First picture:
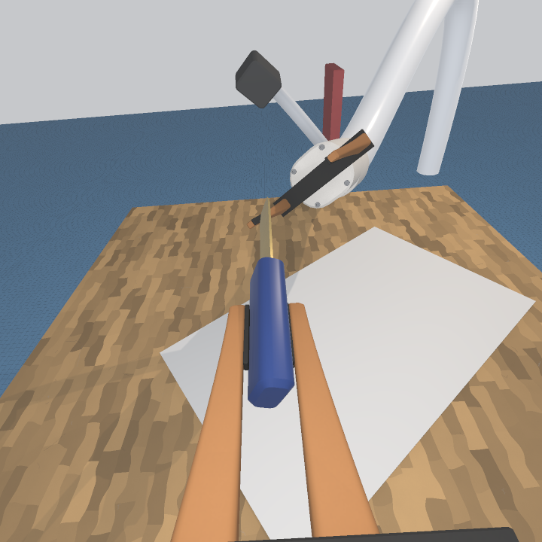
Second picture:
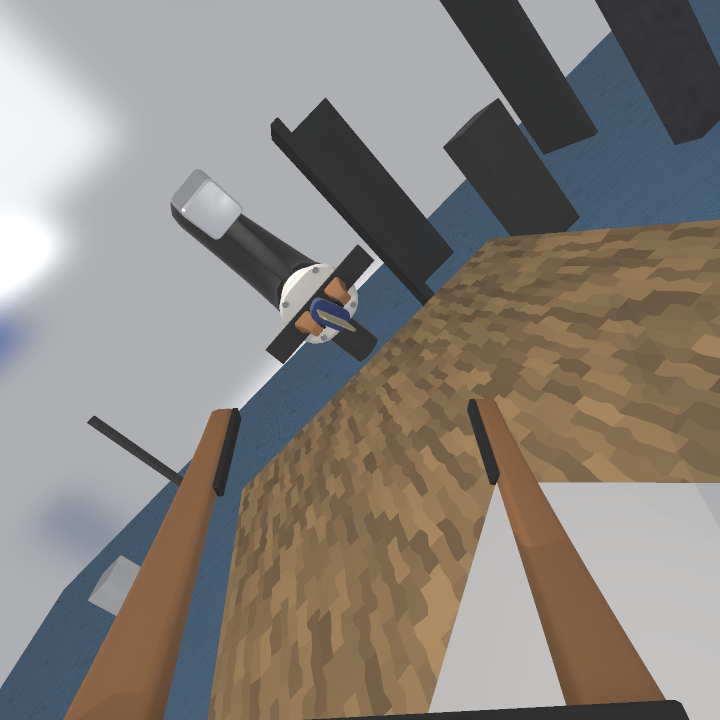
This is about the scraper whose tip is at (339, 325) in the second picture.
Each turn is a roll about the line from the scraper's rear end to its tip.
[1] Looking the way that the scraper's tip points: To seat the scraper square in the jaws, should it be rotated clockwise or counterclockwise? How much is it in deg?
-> Counterclockwise, 18.6 deg
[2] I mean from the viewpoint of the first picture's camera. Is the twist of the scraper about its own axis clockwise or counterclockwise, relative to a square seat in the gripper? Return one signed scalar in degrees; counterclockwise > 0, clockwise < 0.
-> -18.6
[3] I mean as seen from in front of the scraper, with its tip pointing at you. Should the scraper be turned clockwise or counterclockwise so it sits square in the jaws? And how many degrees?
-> Clockwise, 18.6 deg
